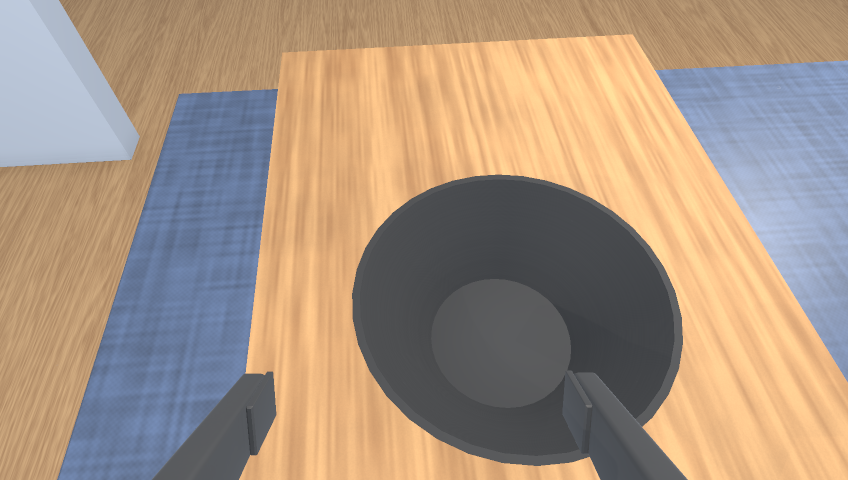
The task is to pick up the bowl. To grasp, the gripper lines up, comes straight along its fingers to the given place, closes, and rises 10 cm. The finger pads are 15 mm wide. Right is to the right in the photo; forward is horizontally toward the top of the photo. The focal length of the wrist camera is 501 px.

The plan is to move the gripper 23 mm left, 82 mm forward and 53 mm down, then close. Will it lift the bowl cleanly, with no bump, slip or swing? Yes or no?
No

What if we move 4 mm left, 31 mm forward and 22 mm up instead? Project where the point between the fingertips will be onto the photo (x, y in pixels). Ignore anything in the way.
(406, 265)

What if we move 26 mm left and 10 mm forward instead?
(337, 361)
